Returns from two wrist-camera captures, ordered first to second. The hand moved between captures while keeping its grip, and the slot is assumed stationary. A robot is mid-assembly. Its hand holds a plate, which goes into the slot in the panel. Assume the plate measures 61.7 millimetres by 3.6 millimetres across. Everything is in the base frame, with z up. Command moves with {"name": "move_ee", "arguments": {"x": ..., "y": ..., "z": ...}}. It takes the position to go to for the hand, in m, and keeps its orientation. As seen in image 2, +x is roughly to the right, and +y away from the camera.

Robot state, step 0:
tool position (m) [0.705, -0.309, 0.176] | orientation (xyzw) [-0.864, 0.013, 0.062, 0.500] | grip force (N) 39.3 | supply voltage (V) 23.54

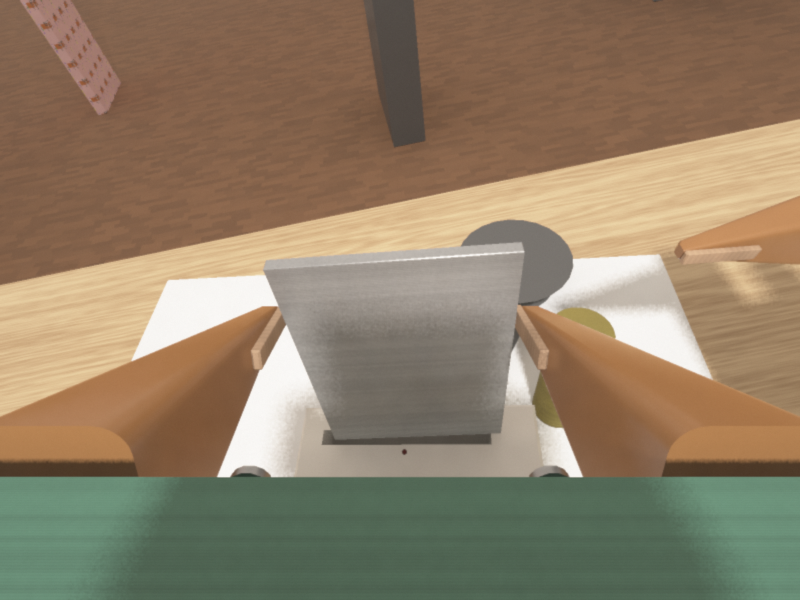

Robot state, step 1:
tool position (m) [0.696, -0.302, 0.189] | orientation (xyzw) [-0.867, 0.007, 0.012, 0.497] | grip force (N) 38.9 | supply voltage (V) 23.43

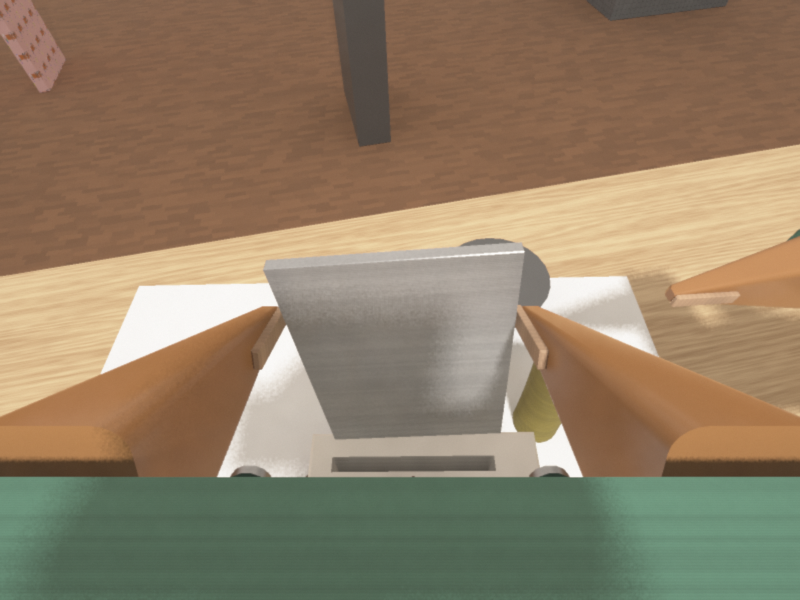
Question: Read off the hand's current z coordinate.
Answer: 0.189 m
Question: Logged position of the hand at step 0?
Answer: [0.705, -0.309, 0.176]
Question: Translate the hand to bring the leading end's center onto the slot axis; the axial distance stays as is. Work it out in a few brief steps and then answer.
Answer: Now at [0.696, -0.302, 0.189]
Move by [-0.002, -0.007, 0.000]
x: 0.696 - 0.002 = 0.694
y: -0.302 - 0.007 = -0.309
z: 0.189 + 0.000 = 0.189
Answer: {"name": "move_ee", "arguments": {"x": 0.694, "y": -0.309, "z": 0.189}}
